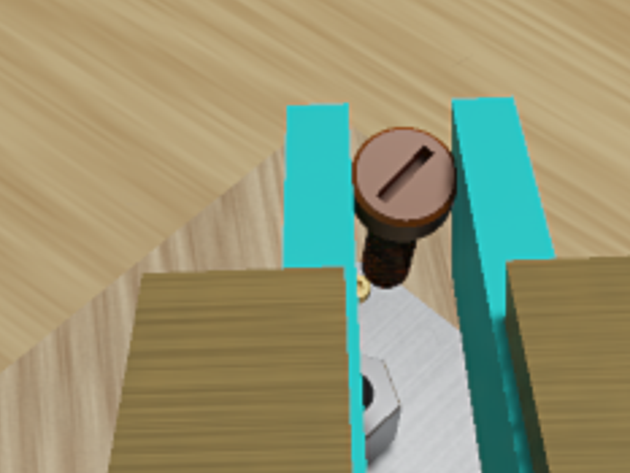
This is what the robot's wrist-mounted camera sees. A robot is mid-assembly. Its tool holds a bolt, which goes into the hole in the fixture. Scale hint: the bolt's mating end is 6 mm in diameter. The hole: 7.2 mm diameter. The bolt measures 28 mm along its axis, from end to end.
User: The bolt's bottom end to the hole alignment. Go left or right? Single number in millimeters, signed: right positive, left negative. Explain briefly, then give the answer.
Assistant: Lower end at (385, 266), hole at (346, 392)
Gap along the axis ≈ 27.7 mm
Pushed straight in, it lands at (366, 384)
Its miss has a component of 18.4 px right
Scale that way ≈ 7.61 px/mm
Offset = 18.4 / 7.61 = 2.4 mm
=> -2.4
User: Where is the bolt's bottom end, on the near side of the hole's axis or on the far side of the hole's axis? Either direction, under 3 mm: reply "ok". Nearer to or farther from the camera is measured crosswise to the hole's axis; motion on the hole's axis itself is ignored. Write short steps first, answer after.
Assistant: Lower end at (385, 266), hole at (346, 392)
Gap along the axis ≈ 27.7 mm
Pushed straight in, it lands at (366, 384)
Its miss has a component of 11.7 px to the far side
Scale that way ≈ 6.56 px/mm
Offset = 11.7 / 6.56 = 1.8 mm
=> ok
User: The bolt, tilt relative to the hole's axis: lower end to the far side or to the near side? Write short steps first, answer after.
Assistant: If it were straight, the bolt would be seen about 34° from end-on
It's seen about 21° from end-on
Its back end leans 34 - 21 = 13° to the near side, so its lower end points to the far side
=> Far side
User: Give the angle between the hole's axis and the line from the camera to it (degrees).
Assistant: 30
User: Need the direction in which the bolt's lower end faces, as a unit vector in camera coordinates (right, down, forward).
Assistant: [0.00, 0.36, 0.93]
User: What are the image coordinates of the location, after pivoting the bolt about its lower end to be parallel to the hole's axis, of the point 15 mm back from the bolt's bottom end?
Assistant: (397, 191)
